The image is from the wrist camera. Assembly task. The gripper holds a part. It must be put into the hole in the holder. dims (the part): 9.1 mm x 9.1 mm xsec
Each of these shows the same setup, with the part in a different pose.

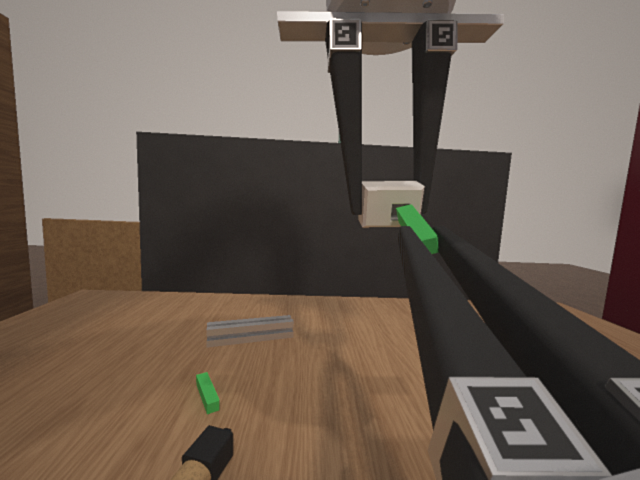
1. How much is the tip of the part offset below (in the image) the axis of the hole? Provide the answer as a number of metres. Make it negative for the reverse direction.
0.000
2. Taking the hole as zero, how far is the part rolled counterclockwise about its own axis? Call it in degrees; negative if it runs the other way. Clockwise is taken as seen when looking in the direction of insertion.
15
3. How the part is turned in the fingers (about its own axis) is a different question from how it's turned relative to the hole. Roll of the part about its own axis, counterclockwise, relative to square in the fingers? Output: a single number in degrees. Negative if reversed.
15
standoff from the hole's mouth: 0.001 m

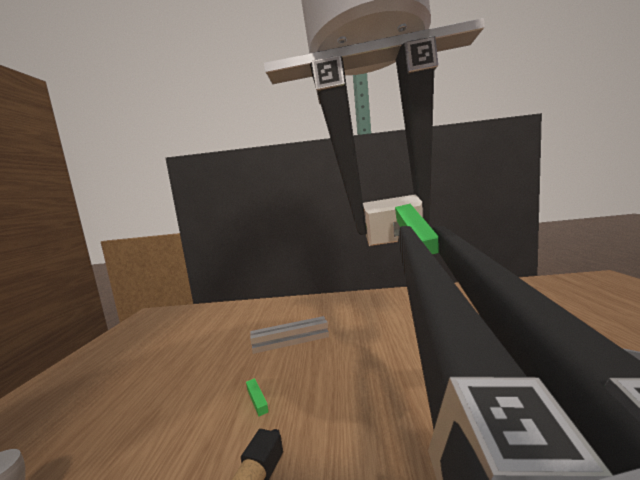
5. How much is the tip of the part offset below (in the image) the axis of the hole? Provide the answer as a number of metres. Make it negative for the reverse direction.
-0.014
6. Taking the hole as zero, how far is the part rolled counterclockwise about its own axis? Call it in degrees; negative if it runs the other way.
4
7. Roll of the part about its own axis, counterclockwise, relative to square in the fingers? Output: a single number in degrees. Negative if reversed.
13
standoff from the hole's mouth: 0.006 m

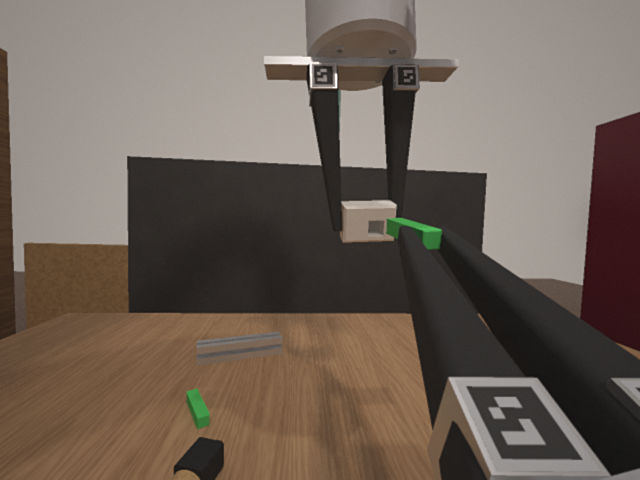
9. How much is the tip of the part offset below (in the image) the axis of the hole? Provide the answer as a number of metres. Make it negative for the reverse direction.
-0.007
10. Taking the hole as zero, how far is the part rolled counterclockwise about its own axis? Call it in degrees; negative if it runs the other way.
0
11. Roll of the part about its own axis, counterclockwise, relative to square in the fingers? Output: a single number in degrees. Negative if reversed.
1
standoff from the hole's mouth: 0.017 m

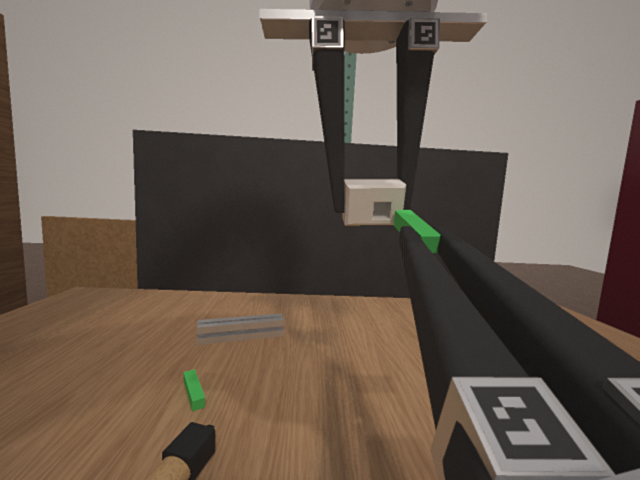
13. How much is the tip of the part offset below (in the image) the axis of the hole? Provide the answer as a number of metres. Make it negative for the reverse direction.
0.004
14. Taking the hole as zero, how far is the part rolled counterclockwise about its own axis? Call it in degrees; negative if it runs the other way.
0
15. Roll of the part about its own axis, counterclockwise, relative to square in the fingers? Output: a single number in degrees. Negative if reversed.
0
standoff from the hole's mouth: 0.002 m

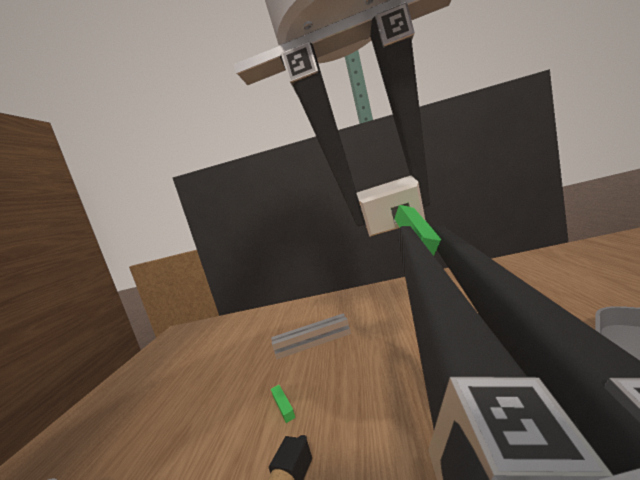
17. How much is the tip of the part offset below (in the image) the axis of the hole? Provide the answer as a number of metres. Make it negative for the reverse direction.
0.000
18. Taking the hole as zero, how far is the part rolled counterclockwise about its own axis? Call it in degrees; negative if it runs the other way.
-30
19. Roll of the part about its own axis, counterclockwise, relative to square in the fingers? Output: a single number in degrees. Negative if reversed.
-12
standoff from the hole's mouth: 0.000 m

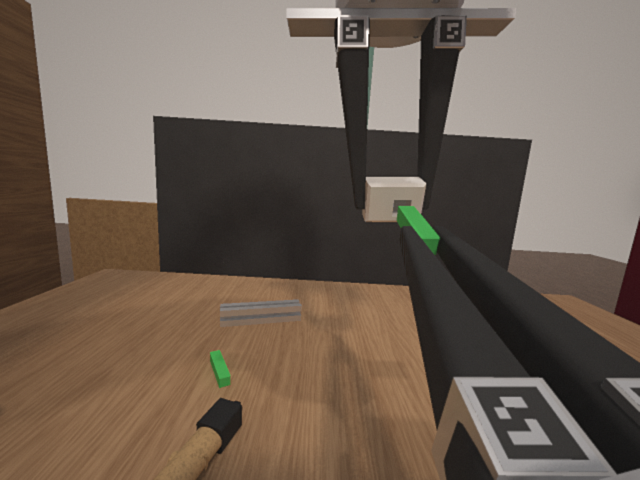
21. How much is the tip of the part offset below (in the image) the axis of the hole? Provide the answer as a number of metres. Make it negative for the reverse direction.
0.000
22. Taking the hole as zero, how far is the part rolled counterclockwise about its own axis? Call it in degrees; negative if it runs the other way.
0
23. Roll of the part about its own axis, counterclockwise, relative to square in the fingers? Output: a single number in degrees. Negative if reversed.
0
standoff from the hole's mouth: 0.008 m

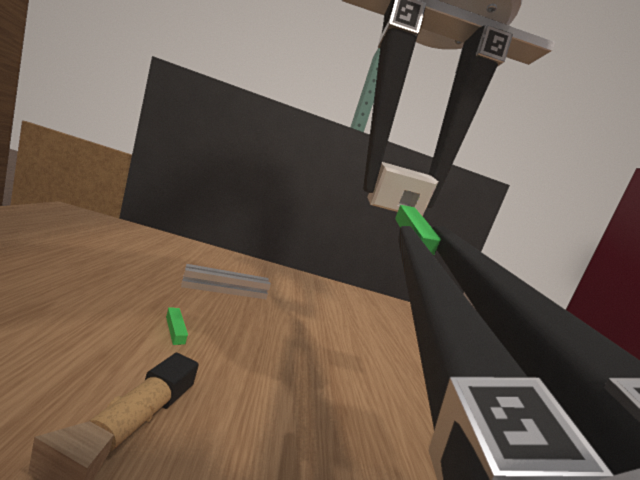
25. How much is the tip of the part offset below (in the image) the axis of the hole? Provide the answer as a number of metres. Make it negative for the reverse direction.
0.004
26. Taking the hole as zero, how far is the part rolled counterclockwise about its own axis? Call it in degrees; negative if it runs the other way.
4
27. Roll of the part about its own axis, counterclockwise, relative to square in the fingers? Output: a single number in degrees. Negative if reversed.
-11
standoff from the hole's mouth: 0.012 m

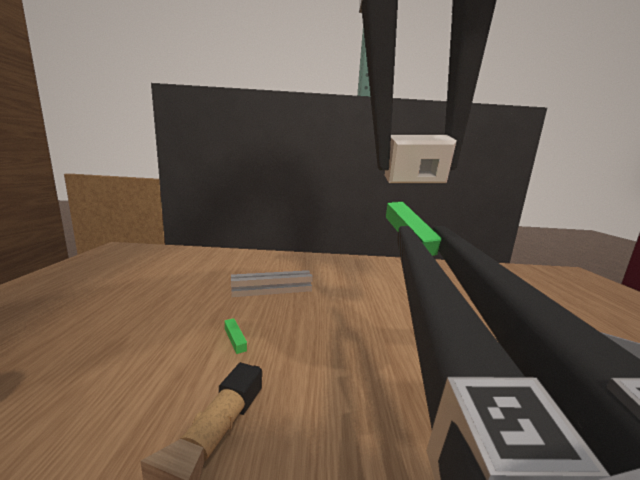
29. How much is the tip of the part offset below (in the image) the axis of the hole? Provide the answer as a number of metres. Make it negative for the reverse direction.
0.021
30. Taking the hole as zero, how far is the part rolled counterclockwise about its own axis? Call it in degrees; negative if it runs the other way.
0
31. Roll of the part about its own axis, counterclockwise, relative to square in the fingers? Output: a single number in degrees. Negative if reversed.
0
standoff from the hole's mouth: 0.012 m
